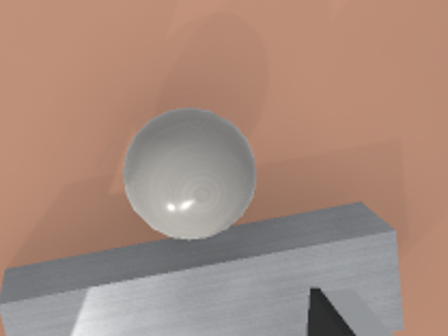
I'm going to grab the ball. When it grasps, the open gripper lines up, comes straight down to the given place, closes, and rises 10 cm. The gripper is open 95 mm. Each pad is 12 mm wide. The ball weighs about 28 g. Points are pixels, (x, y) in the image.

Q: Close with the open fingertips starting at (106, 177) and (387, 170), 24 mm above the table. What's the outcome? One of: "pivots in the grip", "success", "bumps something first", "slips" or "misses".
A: success
